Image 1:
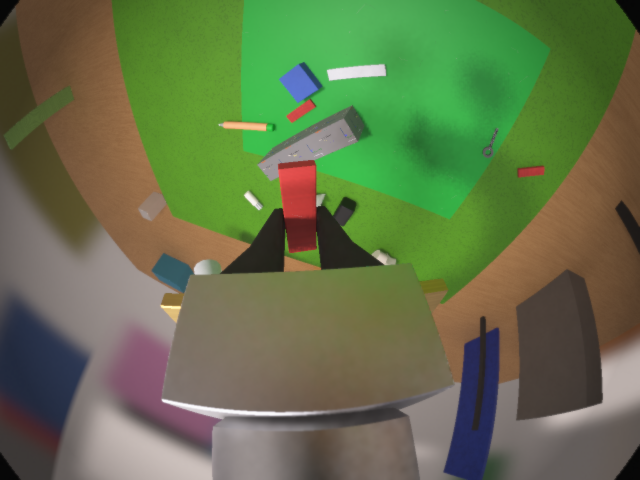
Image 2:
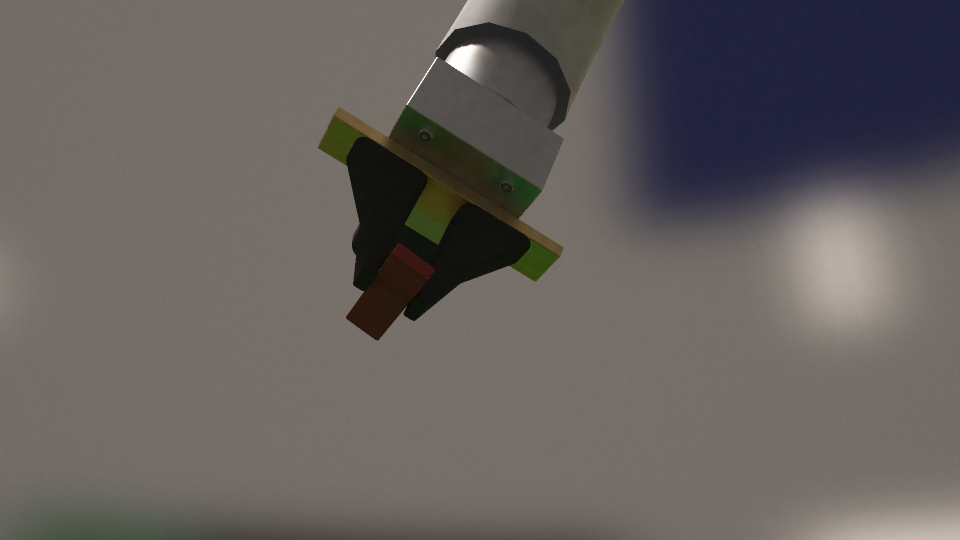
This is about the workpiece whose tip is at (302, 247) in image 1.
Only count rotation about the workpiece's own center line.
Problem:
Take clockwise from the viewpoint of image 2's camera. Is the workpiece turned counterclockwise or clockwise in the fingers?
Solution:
Clockwise
